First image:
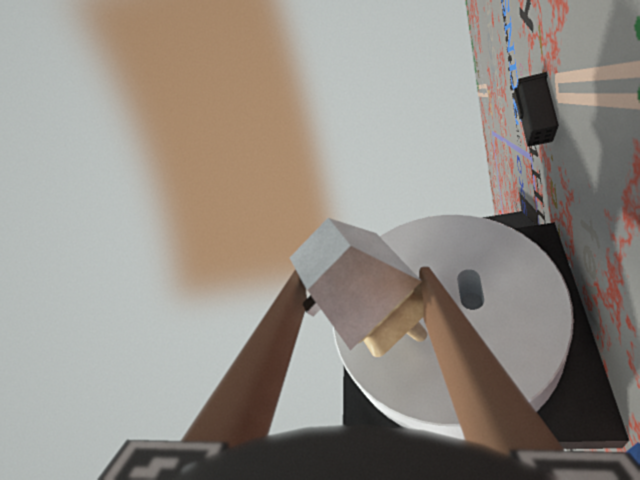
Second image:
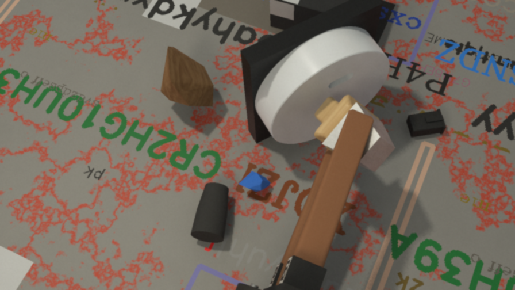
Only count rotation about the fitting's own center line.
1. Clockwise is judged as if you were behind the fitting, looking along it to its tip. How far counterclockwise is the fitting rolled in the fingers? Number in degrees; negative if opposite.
+30

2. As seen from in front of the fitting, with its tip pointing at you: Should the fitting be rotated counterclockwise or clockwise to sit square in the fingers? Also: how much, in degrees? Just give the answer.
Counterclockwise, 30°

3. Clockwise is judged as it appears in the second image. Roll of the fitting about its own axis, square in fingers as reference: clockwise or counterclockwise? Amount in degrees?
Counterclockwise, 30°
